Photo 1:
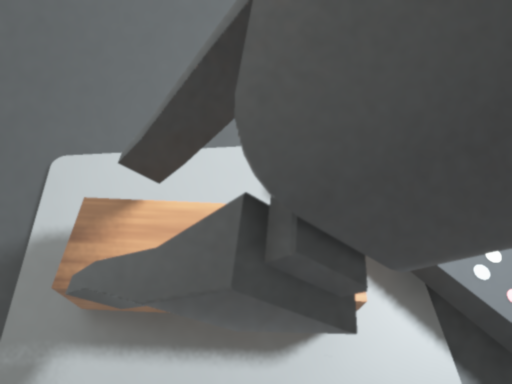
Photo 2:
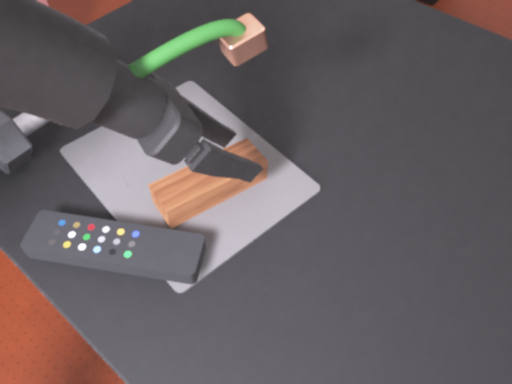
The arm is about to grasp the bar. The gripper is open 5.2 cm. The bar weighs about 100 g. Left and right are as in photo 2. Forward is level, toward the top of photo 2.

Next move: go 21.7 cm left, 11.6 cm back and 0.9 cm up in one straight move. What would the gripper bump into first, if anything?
Nothing
